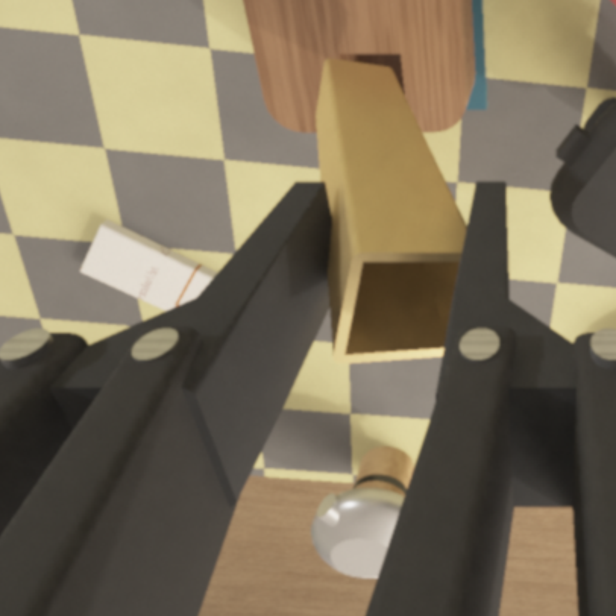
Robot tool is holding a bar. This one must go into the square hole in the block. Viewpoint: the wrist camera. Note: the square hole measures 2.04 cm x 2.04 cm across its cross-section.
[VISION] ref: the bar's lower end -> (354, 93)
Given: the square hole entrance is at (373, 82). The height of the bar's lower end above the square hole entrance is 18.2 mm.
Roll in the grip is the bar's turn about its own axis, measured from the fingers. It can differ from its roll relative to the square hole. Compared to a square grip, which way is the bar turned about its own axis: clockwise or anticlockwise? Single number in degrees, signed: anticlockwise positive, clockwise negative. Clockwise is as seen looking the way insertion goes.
-16
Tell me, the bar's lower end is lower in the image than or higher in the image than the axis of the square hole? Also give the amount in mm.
higher, 3 mm
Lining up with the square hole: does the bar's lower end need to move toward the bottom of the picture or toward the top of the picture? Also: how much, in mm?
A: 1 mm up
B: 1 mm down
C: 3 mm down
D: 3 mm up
C
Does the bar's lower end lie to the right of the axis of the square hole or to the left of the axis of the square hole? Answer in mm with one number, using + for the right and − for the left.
0
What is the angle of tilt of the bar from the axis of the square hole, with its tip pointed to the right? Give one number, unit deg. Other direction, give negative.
-22
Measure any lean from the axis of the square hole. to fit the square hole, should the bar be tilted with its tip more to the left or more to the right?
right
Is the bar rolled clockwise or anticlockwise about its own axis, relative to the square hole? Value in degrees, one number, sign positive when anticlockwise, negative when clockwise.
-16
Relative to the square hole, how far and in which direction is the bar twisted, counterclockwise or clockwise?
It's twisted 16° clockwise.
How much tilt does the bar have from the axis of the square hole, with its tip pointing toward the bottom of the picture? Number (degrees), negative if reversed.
1
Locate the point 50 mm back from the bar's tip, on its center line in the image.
(373, 165)
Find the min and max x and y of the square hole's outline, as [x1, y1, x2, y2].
[339, 54, 406, 110]
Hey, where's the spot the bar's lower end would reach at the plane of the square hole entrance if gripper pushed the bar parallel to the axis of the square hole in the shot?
(371, 73)
